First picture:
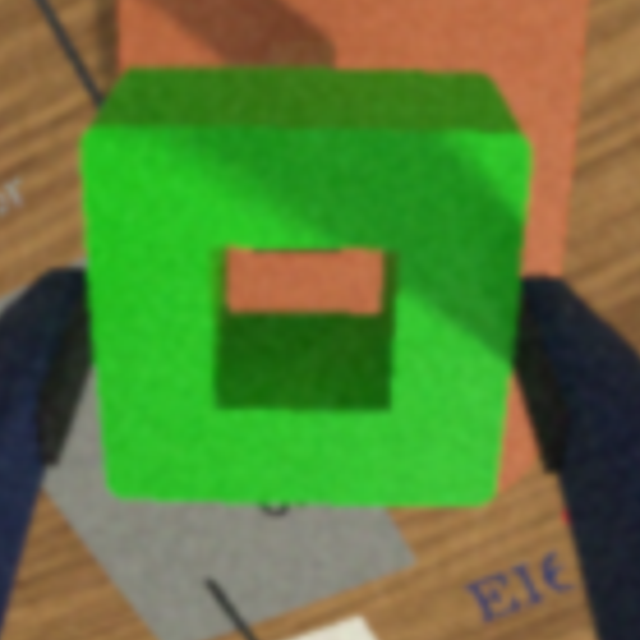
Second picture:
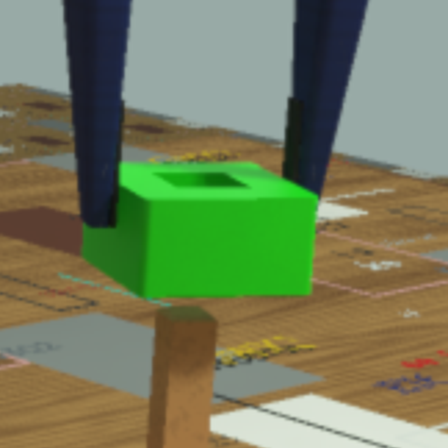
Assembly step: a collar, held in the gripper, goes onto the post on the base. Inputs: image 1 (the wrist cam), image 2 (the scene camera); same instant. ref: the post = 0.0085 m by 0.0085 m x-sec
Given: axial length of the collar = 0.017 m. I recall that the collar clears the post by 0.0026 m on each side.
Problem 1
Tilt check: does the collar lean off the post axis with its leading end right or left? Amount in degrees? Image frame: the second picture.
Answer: 0°

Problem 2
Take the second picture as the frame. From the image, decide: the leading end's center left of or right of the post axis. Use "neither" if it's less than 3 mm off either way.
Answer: neither

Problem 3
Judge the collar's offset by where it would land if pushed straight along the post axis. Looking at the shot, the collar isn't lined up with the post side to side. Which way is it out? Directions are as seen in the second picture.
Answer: Right
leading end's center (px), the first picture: [305, 241]
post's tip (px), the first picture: [297, 214]
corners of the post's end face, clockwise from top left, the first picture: [260, 179], [336, 180], [334, 249], [260, 248]
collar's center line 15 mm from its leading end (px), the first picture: [303, 319]
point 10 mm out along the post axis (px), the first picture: [296, 258]
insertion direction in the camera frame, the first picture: [0.00, -0.41, 0.91]
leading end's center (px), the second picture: [193, 276]
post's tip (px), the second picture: [187, 311]
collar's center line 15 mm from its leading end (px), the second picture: [199, 192]
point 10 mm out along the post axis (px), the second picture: [191, 255]
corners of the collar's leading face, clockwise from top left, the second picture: [79, 257], [244, 255], [313, 296], [139, 299]
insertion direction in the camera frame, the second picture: [-0.05, 0.98, 0.21]
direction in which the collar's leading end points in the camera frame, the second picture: [-0.05, 0.98, 0.21]
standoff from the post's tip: 6.3 mm
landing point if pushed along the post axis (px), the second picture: [191, 311]
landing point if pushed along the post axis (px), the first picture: [306, 215]
